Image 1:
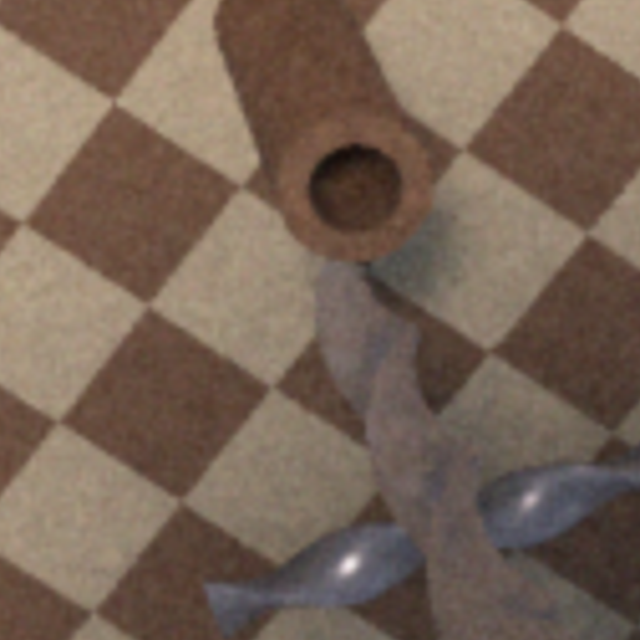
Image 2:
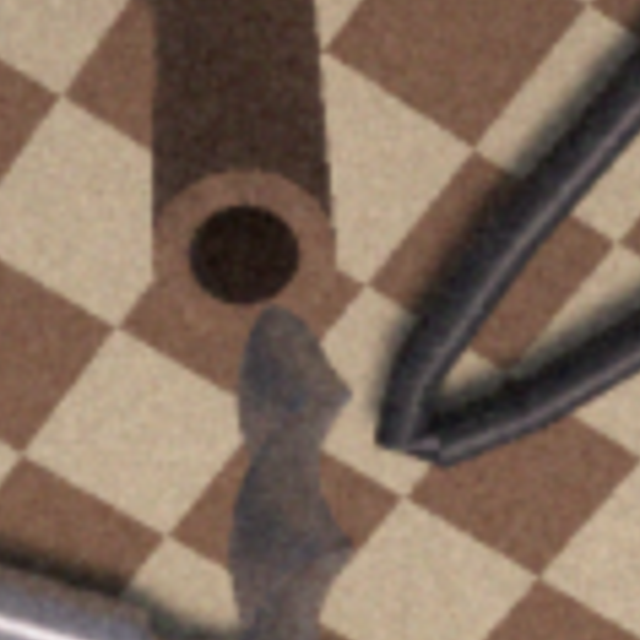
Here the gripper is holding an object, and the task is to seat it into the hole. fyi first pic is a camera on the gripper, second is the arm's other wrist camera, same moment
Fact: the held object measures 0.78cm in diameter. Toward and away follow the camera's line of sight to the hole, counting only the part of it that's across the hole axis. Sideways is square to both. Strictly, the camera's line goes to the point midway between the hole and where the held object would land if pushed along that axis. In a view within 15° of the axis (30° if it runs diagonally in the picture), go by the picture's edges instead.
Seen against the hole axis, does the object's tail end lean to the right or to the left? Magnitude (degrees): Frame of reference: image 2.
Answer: left, 2 deg

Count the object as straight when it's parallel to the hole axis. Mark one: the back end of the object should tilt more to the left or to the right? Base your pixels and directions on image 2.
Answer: right
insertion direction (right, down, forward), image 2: [-0.04, -0.62, 0.79]
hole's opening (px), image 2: [243, 255]
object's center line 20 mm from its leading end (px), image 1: [404, 415]
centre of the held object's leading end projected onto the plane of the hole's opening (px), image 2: [288, 226]
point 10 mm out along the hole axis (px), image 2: [246, 323]
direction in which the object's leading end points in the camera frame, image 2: [0.00, -0.59, 0.81]

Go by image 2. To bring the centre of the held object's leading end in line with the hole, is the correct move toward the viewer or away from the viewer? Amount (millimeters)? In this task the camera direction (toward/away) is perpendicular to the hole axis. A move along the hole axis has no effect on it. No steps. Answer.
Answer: away, 2.2 mm
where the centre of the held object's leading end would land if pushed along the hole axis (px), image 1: [316, 214]
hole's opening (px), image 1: [355, 189]
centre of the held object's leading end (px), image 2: [295, 350]
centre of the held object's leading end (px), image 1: [350, 298]
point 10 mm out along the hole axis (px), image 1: [374, 233]
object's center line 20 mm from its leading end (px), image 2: [292, 500]

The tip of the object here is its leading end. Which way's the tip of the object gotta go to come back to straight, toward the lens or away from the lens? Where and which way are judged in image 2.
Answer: Toward

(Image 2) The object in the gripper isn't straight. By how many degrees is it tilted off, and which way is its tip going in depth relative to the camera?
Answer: 2°, tip away from the camera
